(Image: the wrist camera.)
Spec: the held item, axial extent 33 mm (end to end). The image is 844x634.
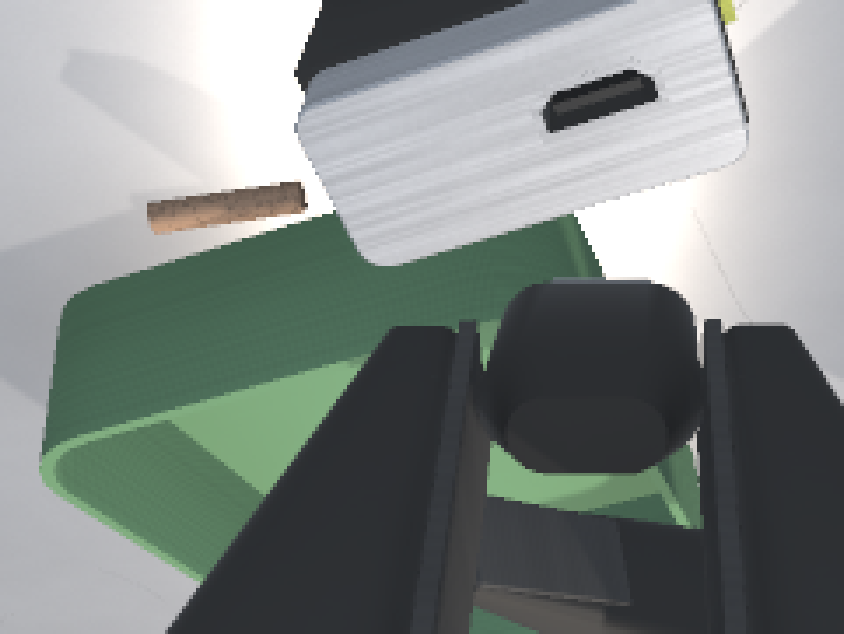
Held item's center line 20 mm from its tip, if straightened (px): [607, 425]
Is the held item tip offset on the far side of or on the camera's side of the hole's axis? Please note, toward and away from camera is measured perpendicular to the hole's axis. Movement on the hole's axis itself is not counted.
Far side
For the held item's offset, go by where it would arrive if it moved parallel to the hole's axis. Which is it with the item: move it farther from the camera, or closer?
Move it closer to the camera, 6 mm.
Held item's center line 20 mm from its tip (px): [593, 372]
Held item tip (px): [602, 299]
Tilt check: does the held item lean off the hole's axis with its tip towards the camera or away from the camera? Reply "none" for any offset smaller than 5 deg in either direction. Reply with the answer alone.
Away
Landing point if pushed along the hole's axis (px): [595, 141]
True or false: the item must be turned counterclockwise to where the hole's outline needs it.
True
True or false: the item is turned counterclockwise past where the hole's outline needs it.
False
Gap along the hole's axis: 35 mm
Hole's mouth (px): [597, 98]
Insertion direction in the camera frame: [-0.02, -0.64, 0.76]
